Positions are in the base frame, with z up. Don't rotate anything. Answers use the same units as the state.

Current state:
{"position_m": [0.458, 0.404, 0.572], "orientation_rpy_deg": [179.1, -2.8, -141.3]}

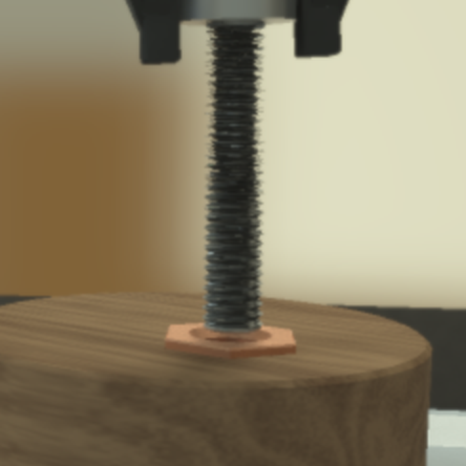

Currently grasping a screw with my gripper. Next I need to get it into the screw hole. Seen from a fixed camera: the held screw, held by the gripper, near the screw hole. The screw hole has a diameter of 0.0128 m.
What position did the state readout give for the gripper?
[0.458, 0.404, 0.572]
